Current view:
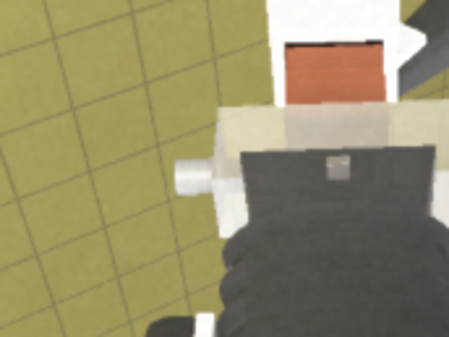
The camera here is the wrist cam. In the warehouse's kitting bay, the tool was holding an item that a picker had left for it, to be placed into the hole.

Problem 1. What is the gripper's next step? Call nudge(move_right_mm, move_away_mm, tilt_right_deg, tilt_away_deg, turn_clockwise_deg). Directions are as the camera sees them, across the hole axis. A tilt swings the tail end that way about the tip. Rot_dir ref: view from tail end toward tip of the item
nudge(0.0, -0.2, 0, 0, 0)
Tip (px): (335, 70)
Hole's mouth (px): (335, 68)
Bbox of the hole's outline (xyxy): [282, 39, 385, 97]
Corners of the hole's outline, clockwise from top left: (282, 42), (385, 39), (384, 94), (286, 97)
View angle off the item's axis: 33°
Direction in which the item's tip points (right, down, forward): [-0.03, -0.74, 0.68]

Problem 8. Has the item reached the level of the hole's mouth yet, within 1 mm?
Yes
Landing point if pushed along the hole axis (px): (335, 69)
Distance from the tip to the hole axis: 0.2 mm
